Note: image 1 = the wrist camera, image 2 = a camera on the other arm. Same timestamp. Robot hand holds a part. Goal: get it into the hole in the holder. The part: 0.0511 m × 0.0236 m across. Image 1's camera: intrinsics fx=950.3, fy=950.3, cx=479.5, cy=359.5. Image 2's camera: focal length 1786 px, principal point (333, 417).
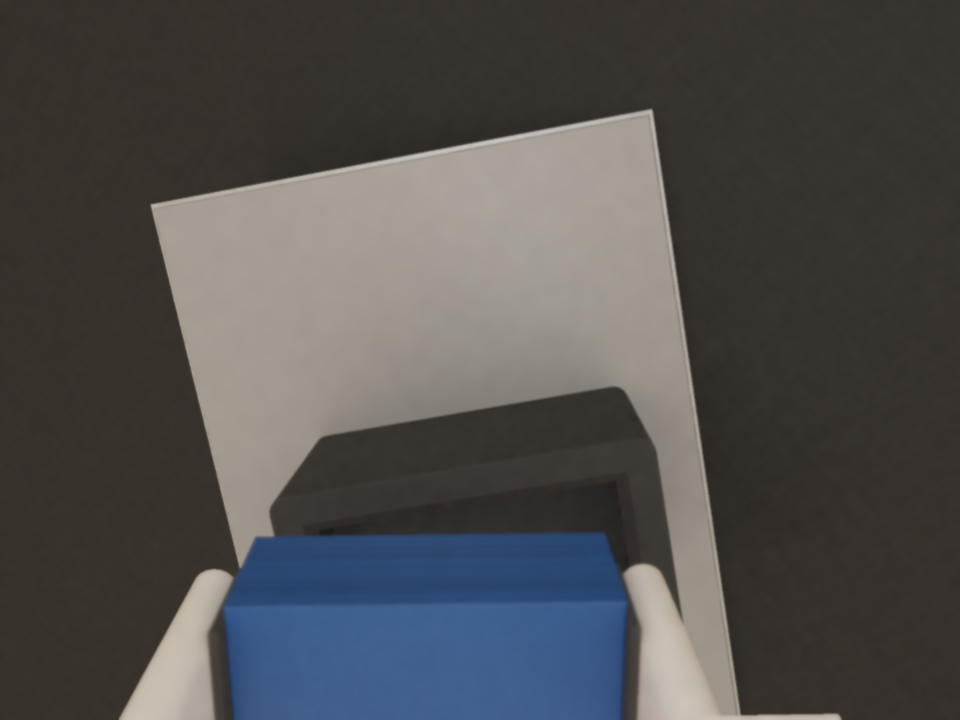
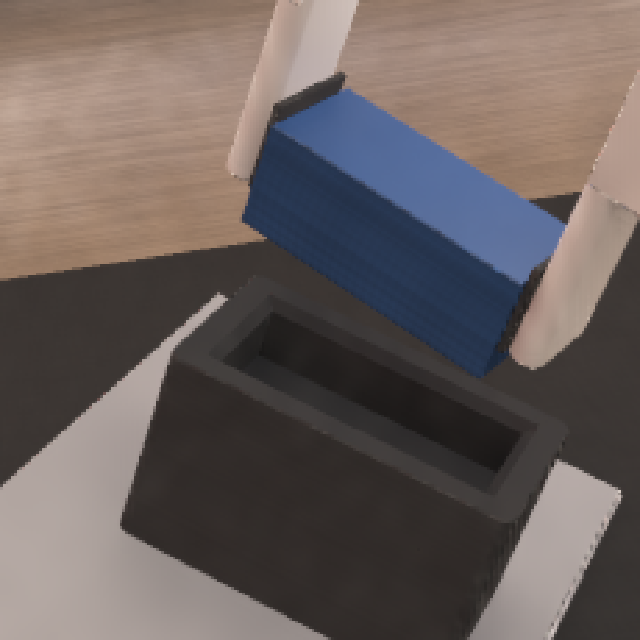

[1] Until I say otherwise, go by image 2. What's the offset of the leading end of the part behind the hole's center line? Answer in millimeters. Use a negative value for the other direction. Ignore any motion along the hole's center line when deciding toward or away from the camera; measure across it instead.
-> 5.9
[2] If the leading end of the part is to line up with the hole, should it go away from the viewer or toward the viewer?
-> Toward
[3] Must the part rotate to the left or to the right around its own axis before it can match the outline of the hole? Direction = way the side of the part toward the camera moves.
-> Right
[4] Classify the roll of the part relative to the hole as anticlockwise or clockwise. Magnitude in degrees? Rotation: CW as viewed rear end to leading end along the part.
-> 10.3° clockwise
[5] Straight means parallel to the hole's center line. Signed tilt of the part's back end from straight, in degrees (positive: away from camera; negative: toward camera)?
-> -5.3°
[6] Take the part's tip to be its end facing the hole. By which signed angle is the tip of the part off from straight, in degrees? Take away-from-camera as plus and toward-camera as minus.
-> +5.3°
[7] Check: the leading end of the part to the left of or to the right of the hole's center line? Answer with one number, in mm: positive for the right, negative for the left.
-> -4.5
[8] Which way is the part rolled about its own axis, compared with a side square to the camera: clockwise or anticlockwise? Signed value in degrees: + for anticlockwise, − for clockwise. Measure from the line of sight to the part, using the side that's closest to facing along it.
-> -20.6
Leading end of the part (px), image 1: (431, 605)
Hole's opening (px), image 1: (478, 576)
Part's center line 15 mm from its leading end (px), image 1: (428, 663)
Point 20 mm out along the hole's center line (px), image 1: (473, 631)
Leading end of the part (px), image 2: (392, 275)
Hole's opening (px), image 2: (376, 390)
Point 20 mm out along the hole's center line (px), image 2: (412, 297)
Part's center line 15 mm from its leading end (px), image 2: (420, 206)
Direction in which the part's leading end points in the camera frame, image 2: [-0.29, 0.73, 0.61]
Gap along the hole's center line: 19.6 mm
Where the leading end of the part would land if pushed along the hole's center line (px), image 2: (358, 365)
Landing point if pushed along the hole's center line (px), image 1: (441, 554)
